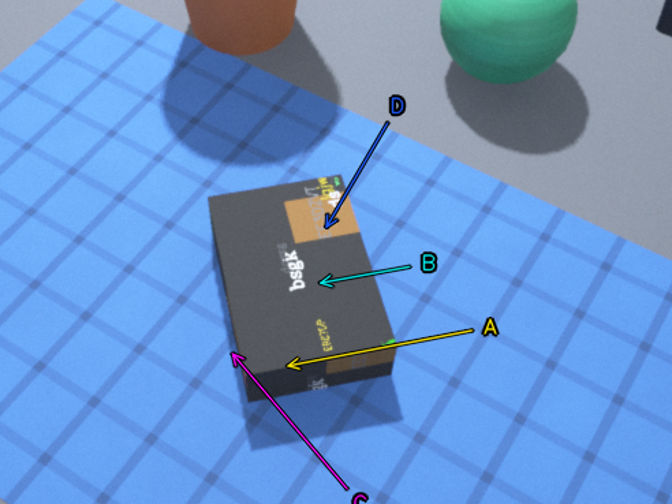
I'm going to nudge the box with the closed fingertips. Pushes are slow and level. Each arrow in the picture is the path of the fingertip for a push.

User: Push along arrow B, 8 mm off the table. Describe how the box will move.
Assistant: It slides along with almost no turn.
